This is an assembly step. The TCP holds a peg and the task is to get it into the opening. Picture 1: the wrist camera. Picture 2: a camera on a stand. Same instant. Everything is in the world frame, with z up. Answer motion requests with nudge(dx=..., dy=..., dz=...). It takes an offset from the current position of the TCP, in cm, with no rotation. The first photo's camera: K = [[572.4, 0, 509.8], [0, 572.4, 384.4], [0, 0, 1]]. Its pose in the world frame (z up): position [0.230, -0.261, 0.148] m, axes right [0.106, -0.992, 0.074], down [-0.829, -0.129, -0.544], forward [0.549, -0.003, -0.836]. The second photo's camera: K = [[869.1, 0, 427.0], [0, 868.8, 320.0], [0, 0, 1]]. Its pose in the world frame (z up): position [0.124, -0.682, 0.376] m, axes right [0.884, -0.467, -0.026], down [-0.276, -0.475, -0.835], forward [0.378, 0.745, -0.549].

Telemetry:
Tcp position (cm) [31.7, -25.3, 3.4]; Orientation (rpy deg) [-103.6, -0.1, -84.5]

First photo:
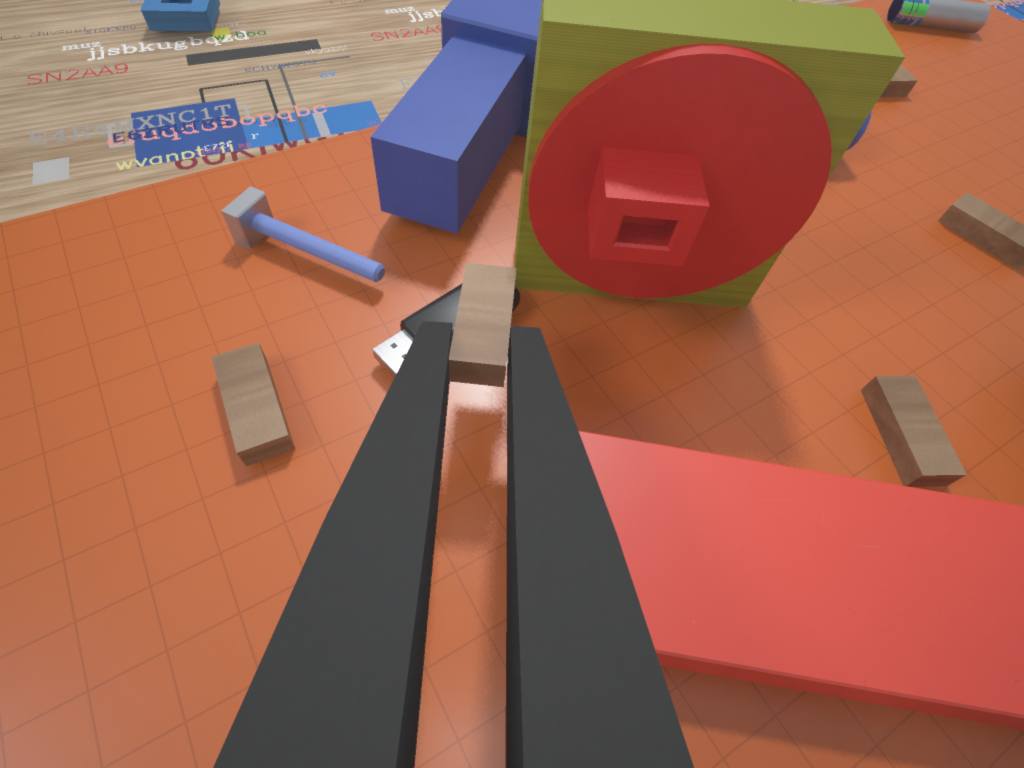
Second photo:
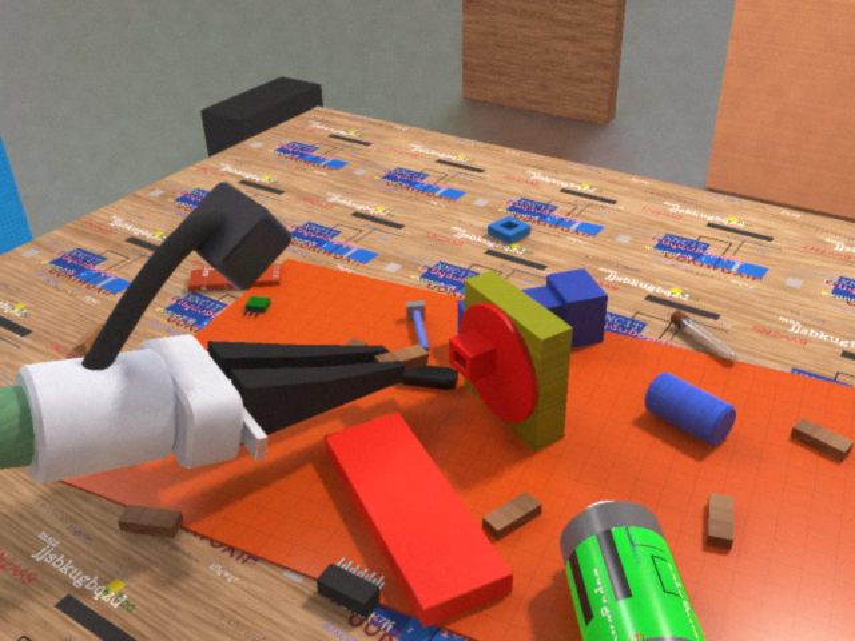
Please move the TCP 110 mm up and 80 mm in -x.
nudge(dx=-8.0, dy=0.0, dz=11.0)
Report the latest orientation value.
[-103.6, -0.1, -84.5]
